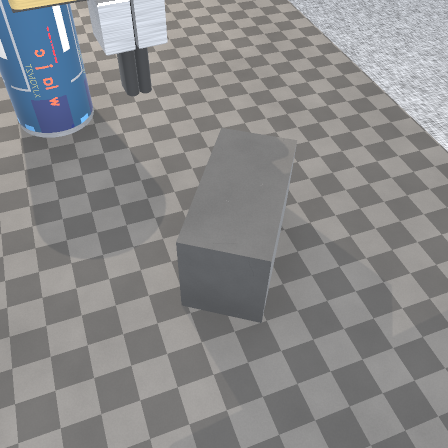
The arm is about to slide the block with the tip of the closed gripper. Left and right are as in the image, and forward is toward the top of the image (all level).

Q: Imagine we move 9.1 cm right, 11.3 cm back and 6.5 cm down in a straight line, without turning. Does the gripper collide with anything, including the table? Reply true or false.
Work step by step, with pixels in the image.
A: Path of the gripper's tip: (136, 87) to (269, 277)
Height above the table: 7.5 cm to 1.0 cm
After 7.3 cm, a finger hits the block at (211, 154).
Answer: true
